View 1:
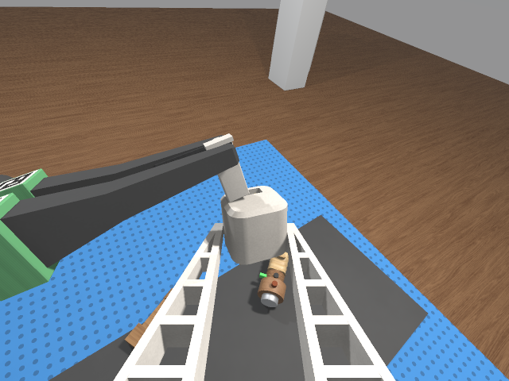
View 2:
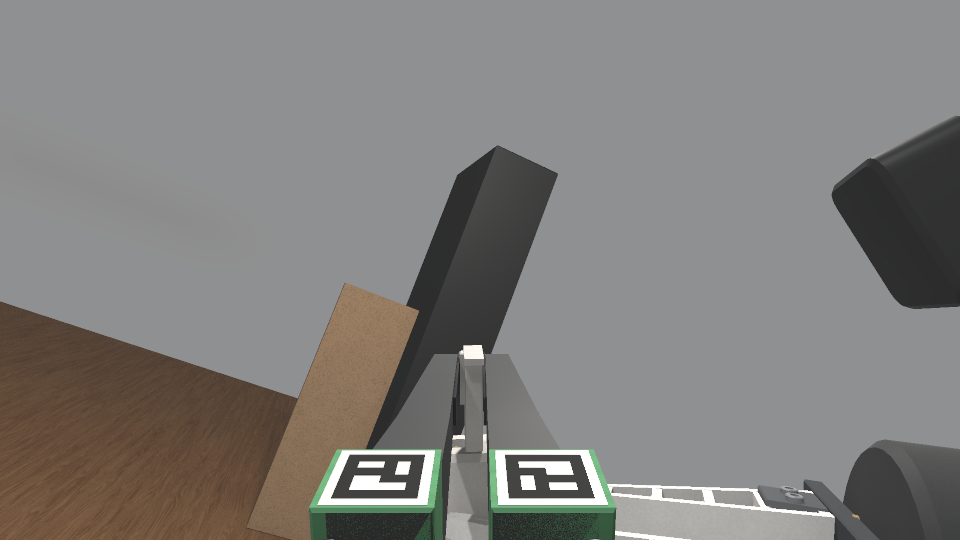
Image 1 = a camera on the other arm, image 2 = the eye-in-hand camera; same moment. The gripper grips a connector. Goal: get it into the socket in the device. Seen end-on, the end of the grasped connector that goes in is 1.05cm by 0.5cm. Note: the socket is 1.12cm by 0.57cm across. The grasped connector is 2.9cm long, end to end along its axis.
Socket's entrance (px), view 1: [250, 191]
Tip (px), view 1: [238, 196]
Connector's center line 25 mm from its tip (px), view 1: [220, 148]
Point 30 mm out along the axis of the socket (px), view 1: [247, 131]
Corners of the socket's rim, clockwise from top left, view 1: [238, 191], [259, 187], [263, 192], [241, 196]
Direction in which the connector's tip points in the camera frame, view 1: [0.27, 0.83, 0.49]
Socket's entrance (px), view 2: [456, 443]
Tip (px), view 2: [473, 444]
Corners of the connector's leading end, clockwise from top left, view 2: [464, 436], [480, 435], [482, 452], [465, 452]
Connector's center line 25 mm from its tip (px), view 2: [473, 364]
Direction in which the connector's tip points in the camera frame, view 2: [0.00, 0.98, 0.19]
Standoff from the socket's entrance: 1.4 mm
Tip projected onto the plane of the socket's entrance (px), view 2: [473, 448]
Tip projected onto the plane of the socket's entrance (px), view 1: [238, 199]
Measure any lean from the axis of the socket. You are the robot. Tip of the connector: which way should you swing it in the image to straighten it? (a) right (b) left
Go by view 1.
b
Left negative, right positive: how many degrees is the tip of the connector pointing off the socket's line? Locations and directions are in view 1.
14°
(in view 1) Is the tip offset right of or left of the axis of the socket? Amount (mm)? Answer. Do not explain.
Left, 6.1 mm
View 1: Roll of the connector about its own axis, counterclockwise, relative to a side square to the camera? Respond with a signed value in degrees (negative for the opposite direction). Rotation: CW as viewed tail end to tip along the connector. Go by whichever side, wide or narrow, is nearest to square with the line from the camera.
7
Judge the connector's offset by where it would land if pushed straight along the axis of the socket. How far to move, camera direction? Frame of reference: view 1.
7.1 mm away from the camera.
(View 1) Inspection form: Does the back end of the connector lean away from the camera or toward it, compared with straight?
The back end leans 5° toward the camera.
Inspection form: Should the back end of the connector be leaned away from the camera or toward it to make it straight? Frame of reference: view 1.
The back end should be leaned 5° away from the camera.
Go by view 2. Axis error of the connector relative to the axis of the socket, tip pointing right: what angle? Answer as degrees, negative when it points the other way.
-1
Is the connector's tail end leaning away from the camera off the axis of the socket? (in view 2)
No
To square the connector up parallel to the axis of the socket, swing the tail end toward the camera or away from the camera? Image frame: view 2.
Away
